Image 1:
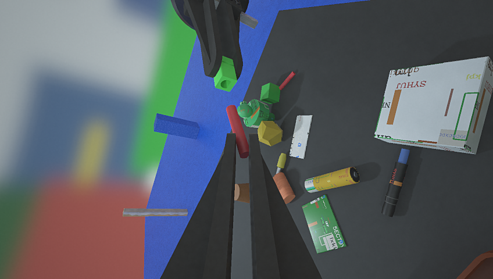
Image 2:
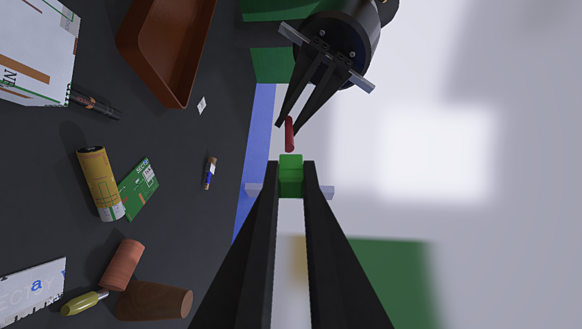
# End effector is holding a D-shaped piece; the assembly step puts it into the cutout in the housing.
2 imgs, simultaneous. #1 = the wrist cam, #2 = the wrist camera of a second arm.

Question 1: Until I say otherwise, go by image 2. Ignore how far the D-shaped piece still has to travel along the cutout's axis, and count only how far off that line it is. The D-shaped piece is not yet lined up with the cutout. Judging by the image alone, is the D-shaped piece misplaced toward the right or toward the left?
Toward the left
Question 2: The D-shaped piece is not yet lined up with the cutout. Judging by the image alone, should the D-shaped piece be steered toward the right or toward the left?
Toward the right
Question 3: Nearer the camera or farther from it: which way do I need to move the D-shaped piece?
Nearer the camera.
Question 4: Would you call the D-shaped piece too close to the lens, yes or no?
No
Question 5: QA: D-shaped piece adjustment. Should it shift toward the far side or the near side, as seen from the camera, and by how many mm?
Near side, 1.1 mm
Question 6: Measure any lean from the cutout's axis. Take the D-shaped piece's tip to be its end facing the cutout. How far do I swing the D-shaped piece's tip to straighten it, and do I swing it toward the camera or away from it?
7.3°, toward the camera
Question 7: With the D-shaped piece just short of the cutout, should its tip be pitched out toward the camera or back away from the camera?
Out toward the camera
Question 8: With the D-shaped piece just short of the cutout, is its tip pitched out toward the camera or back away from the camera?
Back away from the camera
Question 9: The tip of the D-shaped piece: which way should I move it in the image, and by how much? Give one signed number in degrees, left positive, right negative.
1.6°
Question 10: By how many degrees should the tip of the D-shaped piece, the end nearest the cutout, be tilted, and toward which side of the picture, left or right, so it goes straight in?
1.6° to the left
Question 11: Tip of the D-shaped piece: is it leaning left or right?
Right.
